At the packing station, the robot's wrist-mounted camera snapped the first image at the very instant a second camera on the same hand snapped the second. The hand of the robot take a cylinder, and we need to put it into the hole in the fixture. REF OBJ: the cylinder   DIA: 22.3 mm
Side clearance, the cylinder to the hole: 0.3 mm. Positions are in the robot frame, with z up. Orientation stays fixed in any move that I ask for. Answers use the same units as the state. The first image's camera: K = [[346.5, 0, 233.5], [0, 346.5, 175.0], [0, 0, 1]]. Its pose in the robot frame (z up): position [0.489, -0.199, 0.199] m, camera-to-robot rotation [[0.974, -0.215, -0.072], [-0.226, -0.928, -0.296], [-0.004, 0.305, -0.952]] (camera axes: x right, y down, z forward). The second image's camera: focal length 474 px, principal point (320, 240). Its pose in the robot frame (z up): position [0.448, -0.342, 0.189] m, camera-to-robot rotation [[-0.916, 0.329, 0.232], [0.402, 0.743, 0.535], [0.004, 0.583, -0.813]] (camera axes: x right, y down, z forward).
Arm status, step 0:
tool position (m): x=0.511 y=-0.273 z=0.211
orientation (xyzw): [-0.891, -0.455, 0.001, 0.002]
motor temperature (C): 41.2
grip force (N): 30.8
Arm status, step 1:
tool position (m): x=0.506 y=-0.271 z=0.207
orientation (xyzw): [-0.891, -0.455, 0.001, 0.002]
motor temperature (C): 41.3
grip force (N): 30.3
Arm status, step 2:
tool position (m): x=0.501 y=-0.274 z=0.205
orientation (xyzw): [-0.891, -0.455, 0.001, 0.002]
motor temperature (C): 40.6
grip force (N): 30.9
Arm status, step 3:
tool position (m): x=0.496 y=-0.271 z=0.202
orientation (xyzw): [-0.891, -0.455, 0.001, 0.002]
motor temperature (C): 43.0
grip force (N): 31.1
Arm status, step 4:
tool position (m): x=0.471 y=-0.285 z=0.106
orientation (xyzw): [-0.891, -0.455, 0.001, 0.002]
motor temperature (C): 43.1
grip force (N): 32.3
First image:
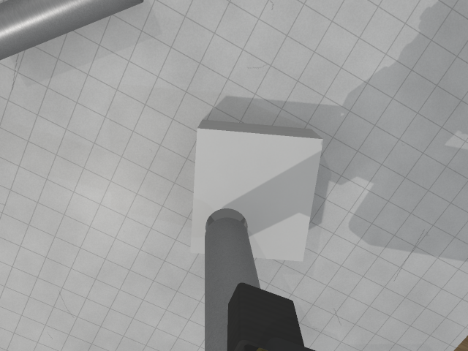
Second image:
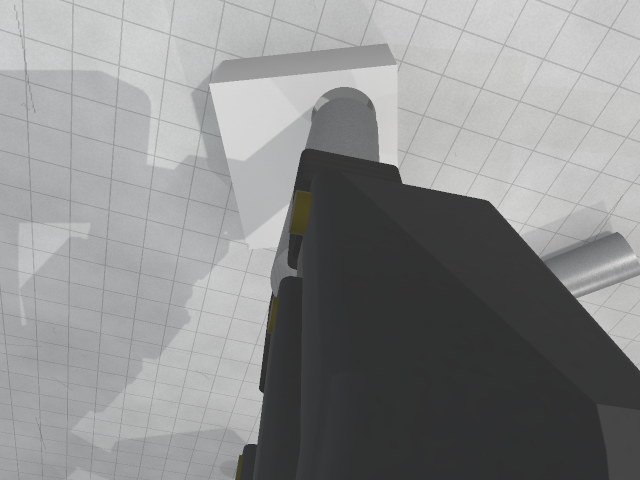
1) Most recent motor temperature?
43.1 C
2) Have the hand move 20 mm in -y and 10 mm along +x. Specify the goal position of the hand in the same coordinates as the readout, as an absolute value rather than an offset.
x=0.481 y=-0.305 z=0.106
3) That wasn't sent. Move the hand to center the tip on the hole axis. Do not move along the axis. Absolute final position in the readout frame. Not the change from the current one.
x=0.471 y=-0.285 z=0.106
